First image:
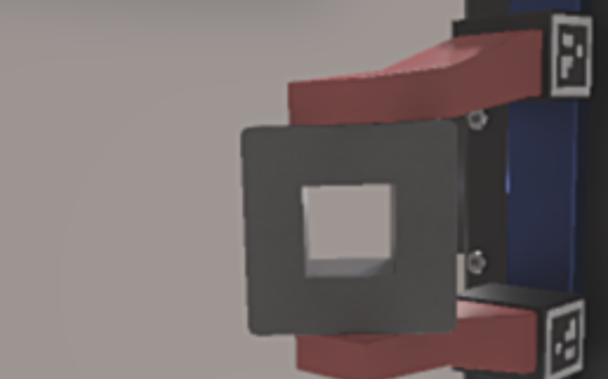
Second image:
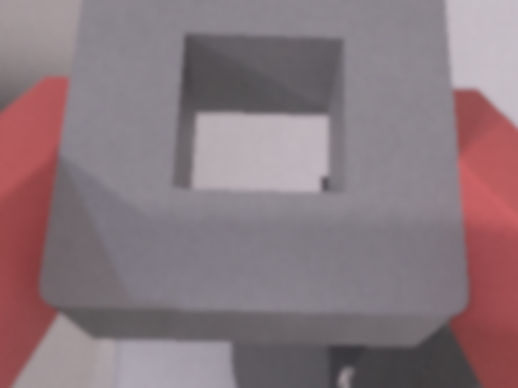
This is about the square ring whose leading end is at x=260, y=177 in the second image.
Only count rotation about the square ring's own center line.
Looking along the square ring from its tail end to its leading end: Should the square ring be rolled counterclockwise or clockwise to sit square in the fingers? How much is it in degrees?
0°
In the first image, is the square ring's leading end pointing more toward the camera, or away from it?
toward
